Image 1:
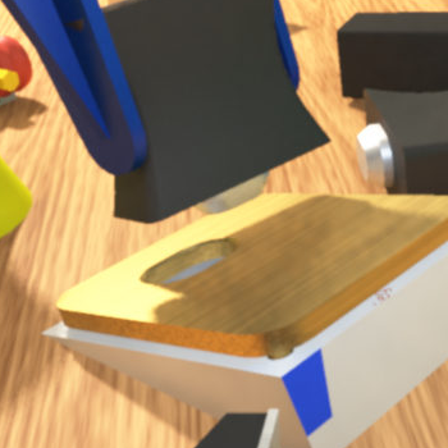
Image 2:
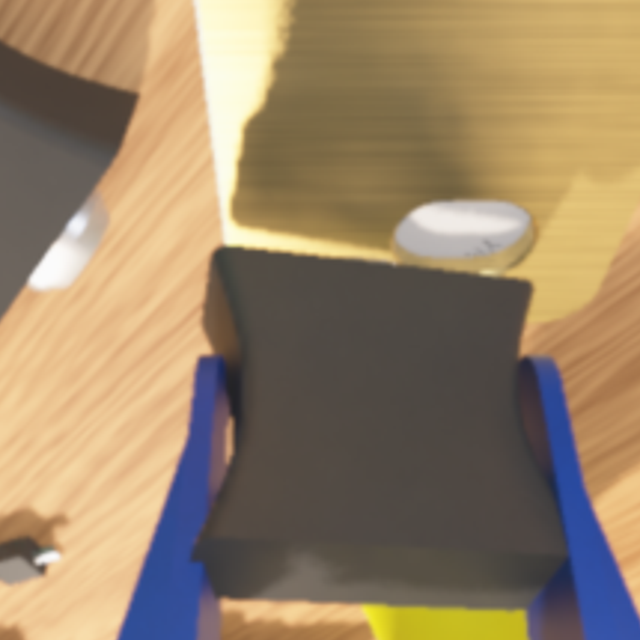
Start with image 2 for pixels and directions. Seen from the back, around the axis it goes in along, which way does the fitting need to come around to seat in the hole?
Counterclockwise
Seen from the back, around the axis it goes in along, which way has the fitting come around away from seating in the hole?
Clockwise
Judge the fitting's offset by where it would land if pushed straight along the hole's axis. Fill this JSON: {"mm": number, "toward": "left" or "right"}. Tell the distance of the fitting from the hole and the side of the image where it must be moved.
{"mm": 17, "toward": "right"}
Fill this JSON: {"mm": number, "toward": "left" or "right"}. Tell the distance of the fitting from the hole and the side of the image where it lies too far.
{"mm": 17, "toward": "left"}
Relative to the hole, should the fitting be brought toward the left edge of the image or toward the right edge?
It should be brought toward the right edge.
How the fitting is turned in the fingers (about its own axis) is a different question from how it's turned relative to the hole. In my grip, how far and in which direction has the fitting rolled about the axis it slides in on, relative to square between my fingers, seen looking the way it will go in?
11° clockwise
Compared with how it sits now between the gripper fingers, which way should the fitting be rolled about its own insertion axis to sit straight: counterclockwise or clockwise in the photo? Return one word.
counterclockwise
